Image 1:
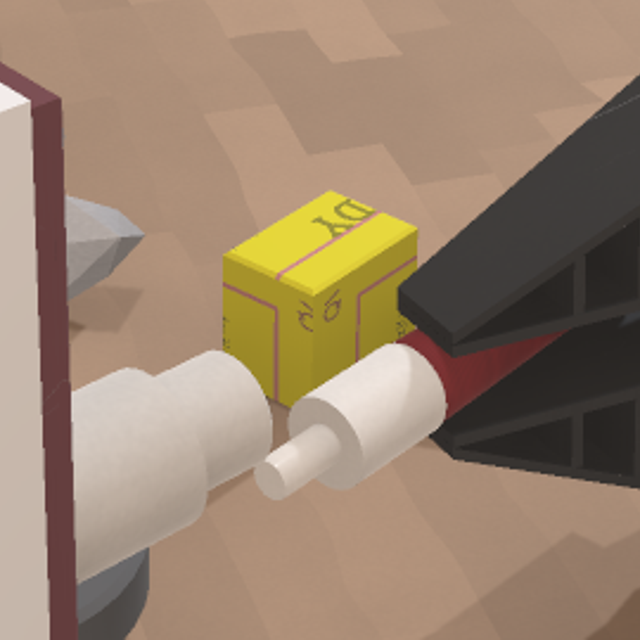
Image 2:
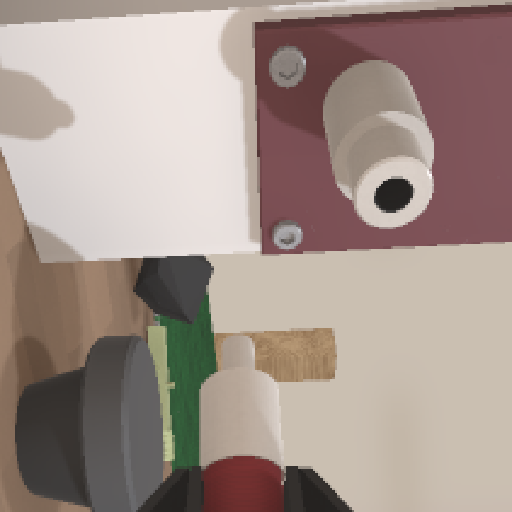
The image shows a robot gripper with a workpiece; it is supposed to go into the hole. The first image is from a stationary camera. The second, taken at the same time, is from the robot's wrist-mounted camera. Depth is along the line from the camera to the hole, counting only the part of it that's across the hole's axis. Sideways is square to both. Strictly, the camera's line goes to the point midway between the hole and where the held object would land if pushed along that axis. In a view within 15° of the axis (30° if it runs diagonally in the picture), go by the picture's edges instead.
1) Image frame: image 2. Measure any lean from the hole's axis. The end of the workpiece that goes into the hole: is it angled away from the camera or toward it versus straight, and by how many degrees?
Toward the camera, 6°
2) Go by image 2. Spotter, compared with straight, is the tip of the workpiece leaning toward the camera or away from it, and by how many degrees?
Toward the camera, 6°
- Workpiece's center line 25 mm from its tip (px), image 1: [419, 381]
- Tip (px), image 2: [238, 344]
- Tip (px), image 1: [269, 480]
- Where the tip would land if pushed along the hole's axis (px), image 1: [150, 544]
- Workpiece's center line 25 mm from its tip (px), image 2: [242, 490]
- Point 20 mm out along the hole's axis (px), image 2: [418, 278]
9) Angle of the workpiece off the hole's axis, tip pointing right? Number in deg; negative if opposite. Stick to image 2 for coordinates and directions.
0
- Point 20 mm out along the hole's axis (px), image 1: [386, 330]
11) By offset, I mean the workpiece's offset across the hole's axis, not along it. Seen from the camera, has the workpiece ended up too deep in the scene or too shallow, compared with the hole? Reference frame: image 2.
Too deep
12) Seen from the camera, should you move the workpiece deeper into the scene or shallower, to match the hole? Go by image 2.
Shallower
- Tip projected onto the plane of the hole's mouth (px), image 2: [237, 277]
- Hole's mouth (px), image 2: [393, 195]
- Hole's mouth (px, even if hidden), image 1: [235, 406]
